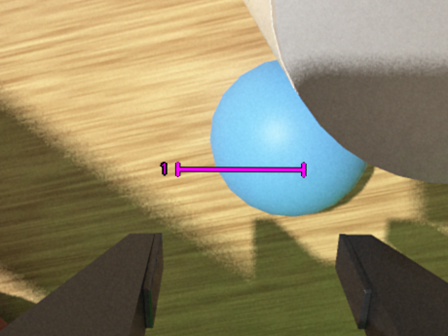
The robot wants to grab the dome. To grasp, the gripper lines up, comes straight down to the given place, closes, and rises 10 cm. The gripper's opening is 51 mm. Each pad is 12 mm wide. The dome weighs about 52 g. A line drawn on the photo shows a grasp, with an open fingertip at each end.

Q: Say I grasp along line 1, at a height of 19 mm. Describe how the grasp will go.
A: A finger hits the dome on the way in.
